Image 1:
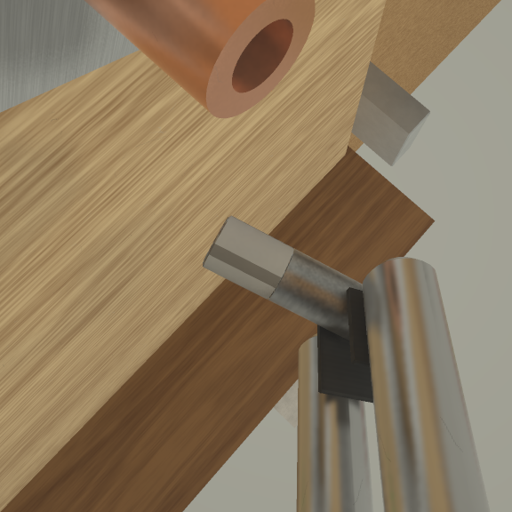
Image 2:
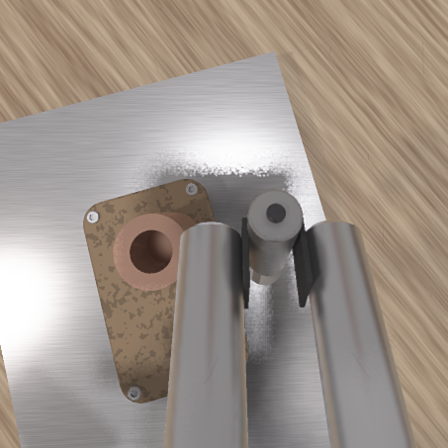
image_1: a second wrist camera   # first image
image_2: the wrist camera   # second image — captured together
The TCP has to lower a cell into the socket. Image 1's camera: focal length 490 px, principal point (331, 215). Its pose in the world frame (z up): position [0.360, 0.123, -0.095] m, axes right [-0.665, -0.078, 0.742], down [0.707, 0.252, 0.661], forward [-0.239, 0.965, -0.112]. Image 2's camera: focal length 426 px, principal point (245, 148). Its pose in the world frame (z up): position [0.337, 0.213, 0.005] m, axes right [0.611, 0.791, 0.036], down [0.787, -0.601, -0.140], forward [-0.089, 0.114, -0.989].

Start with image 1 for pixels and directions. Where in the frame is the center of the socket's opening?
(263, 57)
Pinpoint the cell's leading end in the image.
(215, 240)
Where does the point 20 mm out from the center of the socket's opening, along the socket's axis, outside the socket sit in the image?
(366, 145)
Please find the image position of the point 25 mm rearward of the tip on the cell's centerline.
(335, 301)
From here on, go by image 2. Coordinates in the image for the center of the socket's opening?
(151, 251)
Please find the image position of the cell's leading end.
(263, 266)
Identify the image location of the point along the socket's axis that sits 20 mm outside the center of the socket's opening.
(136, 259)
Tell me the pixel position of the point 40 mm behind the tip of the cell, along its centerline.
(274, 221)
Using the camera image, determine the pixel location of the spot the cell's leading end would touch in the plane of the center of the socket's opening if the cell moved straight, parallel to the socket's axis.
(261, 262)
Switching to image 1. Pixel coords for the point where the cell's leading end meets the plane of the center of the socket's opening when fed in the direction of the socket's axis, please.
(183, 210)
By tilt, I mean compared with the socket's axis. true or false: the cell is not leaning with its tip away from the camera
true
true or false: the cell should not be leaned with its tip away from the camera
false
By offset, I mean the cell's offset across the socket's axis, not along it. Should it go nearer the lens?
Yes
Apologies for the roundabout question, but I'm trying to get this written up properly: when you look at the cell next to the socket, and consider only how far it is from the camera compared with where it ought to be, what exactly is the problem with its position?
It's too far from the camera
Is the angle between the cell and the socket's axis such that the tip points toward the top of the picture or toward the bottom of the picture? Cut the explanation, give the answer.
down
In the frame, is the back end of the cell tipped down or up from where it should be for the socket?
up
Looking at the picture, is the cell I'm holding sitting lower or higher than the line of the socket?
lower
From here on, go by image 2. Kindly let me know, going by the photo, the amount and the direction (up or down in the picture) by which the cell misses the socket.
Down, 3 mm
